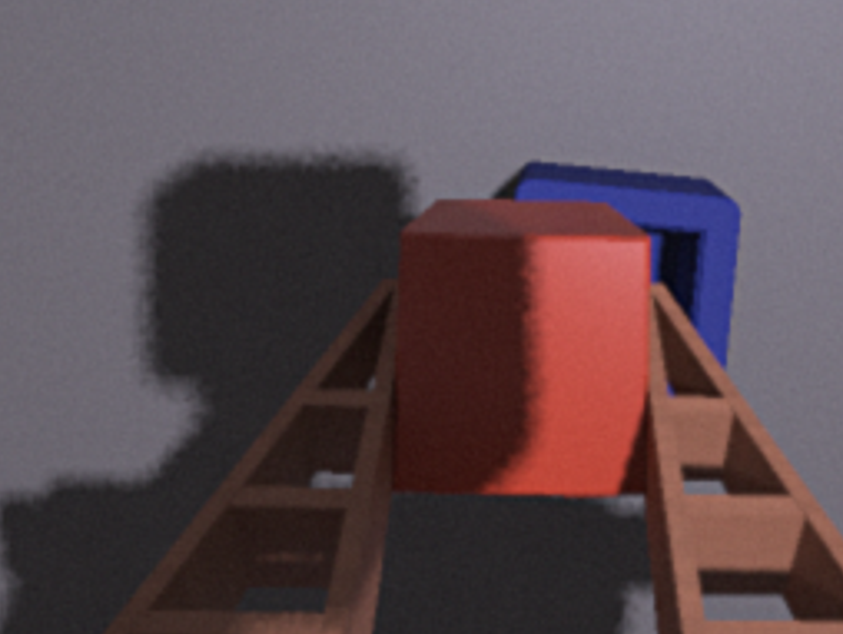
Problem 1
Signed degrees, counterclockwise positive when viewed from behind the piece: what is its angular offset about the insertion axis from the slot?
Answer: +4
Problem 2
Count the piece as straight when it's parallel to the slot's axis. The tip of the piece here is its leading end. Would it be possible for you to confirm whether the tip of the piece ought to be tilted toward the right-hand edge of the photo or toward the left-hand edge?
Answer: It ought to be tilted toward the right-hand edge.
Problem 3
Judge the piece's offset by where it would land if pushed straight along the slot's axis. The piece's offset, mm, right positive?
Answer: -16 mm
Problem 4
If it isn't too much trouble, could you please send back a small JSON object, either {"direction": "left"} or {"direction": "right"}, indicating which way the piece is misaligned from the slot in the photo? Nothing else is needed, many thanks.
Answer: {"direction": "left"}
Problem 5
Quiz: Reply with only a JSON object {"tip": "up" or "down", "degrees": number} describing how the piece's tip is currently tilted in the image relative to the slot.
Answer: {"tip": "down", "degrees": 6}
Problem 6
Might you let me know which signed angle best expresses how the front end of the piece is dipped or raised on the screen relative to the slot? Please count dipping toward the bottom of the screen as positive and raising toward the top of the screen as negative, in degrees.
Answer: +6°
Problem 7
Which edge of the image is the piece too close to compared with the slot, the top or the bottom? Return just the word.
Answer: top
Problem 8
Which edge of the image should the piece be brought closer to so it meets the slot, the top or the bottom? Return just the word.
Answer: bottom
